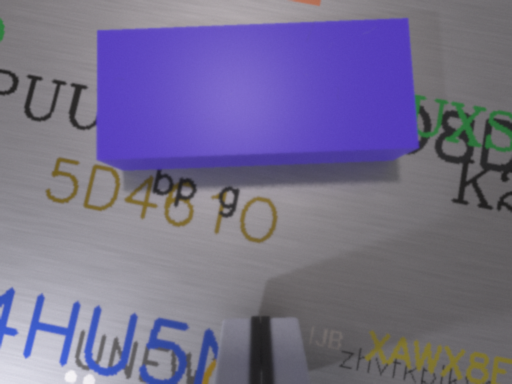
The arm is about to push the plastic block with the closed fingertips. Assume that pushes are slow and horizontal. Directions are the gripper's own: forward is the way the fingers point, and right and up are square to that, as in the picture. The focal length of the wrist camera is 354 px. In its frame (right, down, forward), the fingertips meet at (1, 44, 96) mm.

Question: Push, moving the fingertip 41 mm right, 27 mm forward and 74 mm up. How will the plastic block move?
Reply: It slides, and turns counterclockwise by about 35° (seen from above).

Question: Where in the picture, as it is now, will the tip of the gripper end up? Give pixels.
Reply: (394, 70)

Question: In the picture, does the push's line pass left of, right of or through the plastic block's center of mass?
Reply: Right of it
